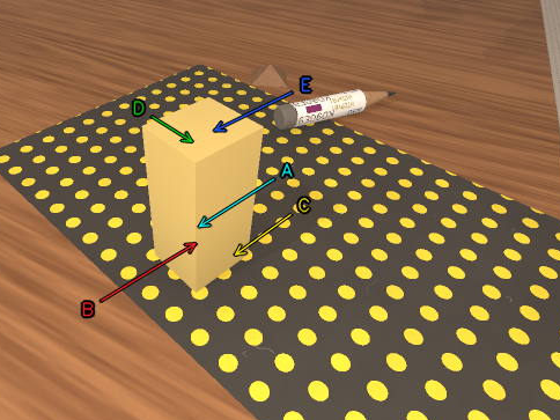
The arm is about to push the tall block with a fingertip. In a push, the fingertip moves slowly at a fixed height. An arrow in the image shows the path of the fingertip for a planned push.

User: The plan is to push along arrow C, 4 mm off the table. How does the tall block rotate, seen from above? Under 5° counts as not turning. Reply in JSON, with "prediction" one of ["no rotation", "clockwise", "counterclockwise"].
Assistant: {"prediction": "clockwise"}

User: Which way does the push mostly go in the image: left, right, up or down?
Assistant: left
